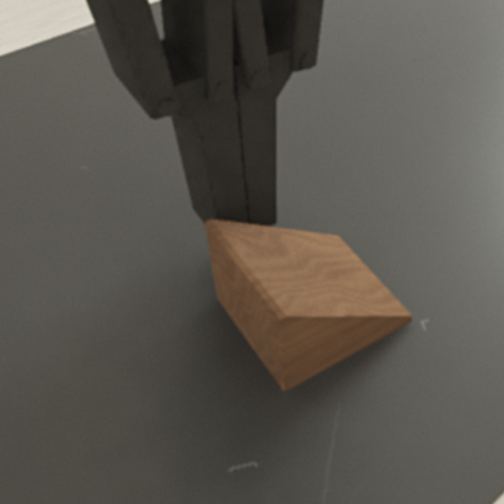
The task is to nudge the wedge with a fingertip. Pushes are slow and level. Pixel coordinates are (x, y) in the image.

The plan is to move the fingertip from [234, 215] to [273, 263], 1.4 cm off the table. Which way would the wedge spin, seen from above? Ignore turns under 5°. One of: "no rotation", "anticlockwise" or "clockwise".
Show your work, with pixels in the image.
In the image, it goes mostly down.
The center of mass is at [295, 294]. Projected to the push's height, it's at [295, 289].
The push's line passes through the center of mass.
Pushing down, through the center of mass, slides it with almost no turn.
Answer: no rotation
